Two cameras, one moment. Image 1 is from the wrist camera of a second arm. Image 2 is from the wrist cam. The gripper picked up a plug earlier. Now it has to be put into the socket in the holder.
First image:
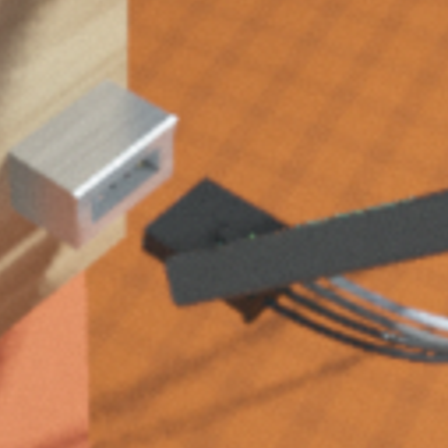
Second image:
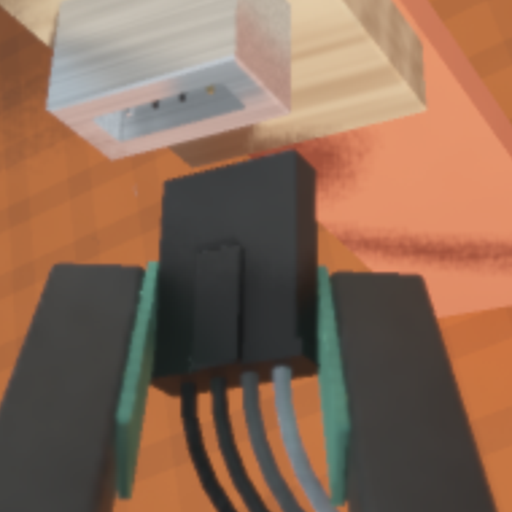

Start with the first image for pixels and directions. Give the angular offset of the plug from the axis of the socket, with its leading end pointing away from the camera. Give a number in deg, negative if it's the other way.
0
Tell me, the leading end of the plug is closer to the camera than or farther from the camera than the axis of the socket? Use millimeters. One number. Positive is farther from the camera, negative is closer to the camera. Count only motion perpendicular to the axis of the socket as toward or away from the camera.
10
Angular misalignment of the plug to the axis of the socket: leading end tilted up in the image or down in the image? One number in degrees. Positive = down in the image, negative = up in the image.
0
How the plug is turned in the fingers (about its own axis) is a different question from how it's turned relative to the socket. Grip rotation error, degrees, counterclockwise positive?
+29°
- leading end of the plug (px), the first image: (173, 212)
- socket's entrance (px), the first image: (126, 184)
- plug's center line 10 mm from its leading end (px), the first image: (213, 237)
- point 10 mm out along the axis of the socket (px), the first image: (166, 208)
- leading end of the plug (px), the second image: (238, 174)
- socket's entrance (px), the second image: (168, 113)
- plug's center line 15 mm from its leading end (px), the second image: (236, 281)
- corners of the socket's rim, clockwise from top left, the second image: (90, 118), (221, 82), (248, 108), (119, 142)
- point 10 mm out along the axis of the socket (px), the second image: (163, 180)
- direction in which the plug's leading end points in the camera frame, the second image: [0.03, -0.84, 0.54]
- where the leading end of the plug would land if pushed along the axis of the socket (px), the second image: (240, 130)
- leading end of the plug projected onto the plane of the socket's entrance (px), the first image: (147, 196)
